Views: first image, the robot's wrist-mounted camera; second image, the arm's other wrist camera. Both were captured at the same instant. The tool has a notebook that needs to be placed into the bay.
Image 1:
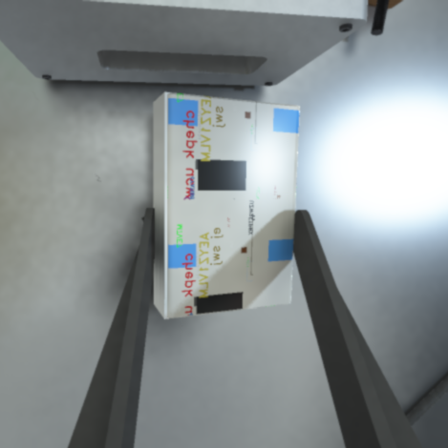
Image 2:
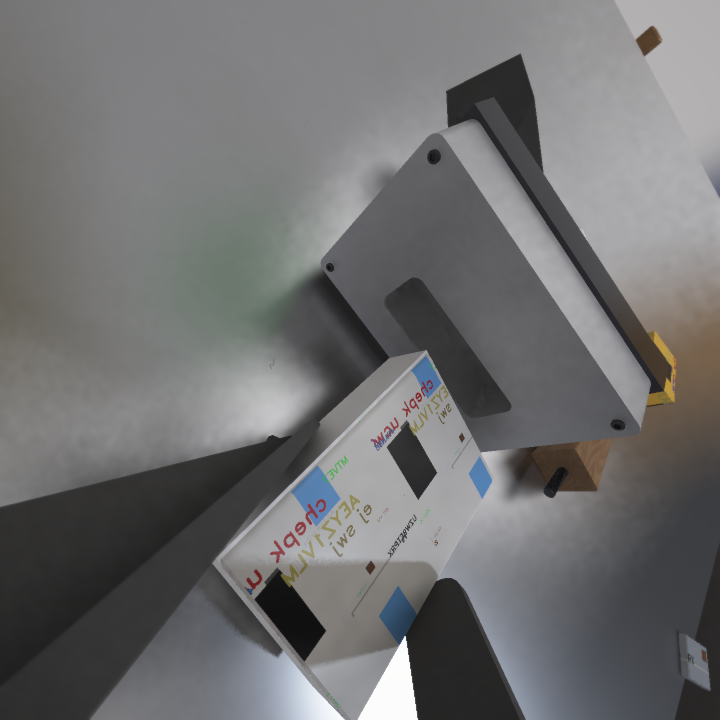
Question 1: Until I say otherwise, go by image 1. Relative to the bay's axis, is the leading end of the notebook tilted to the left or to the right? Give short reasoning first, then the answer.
Leading end at (228, 104)
50 mm back along its center line: (225, 212)
If it were straight, that would be at (228, 212)
The difference has a component of 3.2 px to the left
At about 2.1 px/mm, that's 3.2 / 2.1 = 1.5 mm
Its tail end leans asin(1.5 / 50) = 2° that way, so its leading end points to the right
=> right
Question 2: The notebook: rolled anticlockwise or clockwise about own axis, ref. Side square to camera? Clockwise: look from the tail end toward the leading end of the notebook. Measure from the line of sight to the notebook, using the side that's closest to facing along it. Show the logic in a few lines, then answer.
Across its leading end, its midline runs from (159, 97) to (288, 110)
Square to the camera, that would run from (158, 104) to (299, 104)
So it's rolled about 24° clockwise
=> clockwise
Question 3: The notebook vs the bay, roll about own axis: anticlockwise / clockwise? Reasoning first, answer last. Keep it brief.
Across its leading end, its midline runs from (159, 97) to (288, 110)
Matched to the bay, that would run from (157, 100) to (294, 107)
So it's rolled about 10° clockwise
=> clockwise
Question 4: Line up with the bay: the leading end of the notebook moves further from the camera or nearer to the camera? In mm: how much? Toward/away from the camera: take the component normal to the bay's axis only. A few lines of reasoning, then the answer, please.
Image 1: leading end at (228, 104), bay at (182, 63)
Image 2: leading end at (442, 419), bay at (445, 353)
Let g be the gap along the axis, d the offset away from image 1's camera, and s the offset to the right in image 1
s ≈ 19.5 mm
In image 1 it looks 17.1 mm out along the axis: 0.96 g + 0.29 d - 0.02 s = 17.1
In image 2 it looks 22.3 mm out along the axis: 0.7 g + 0.71 d + 0.1 s = 22.3
Solving: g = 13.6 mm, d = 15.2 mm
=> 15.2 mm nearer
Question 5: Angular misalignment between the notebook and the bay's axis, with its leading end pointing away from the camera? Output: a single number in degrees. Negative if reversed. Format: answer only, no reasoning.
0
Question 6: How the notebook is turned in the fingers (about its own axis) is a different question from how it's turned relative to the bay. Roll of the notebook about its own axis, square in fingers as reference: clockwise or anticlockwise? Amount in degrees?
19 degrees clockwise
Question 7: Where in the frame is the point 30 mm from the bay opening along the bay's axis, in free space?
(184, 137)
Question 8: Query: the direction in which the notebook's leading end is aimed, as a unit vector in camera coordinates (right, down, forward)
[0.01, -0.99, -0.13]
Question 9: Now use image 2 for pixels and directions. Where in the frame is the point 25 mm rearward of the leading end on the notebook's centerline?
(410, 459)
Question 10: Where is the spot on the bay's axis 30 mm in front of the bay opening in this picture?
(407, 396)
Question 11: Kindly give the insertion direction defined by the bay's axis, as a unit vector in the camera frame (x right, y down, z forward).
[0.60, -0.55, 0.59]
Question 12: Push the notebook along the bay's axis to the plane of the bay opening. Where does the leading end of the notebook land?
(456, 399)
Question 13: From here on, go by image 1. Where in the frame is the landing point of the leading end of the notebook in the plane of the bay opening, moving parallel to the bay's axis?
(228, 73)
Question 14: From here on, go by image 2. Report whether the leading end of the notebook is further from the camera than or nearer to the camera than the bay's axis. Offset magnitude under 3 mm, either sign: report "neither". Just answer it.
further
